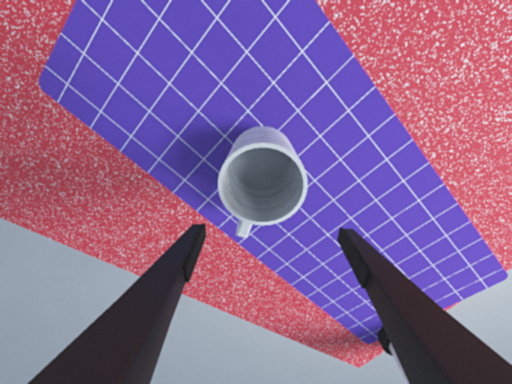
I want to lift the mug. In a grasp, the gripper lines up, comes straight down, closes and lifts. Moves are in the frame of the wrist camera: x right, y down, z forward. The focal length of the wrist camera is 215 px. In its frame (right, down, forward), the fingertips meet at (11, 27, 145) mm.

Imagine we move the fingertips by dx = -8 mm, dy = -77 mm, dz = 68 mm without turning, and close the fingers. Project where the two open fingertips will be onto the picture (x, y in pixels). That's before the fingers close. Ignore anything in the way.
(214, 140) and (304, 142)

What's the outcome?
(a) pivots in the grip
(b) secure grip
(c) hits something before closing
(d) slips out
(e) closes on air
d

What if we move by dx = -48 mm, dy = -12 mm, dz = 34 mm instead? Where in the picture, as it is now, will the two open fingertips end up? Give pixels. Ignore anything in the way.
(157, 207) and (264, 210)

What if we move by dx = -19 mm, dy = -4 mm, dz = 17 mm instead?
(186, 219) and (304, 223)

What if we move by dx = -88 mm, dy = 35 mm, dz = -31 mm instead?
(27, 304) and (193, 310)

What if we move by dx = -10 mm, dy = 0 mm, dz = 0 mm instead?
(191, 229) and (323, 233)
